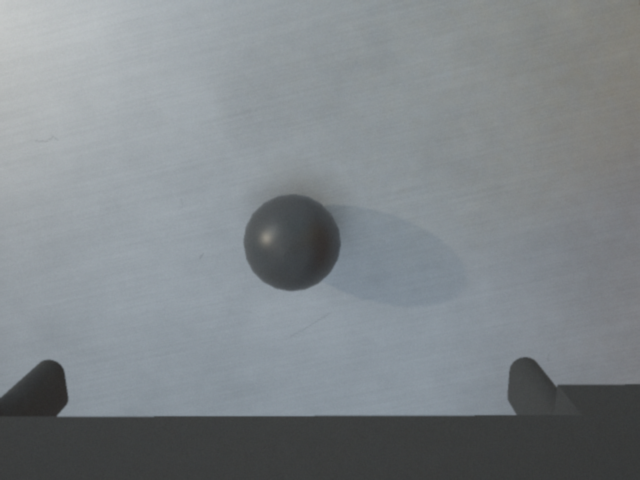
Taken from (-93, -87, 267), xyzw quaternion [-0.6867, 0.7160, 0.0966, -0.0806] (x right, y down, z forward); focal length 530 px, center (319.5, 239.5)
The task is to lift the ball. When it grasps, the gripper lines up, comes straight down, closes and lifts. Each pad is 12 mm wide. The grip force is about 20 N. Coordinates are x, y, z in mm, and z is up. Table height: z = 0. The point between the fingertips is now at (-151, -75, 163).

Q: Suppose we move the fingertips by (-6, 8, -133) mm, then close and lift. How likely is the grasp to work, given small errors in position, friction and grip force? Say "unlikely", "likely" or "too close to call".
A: too close to call
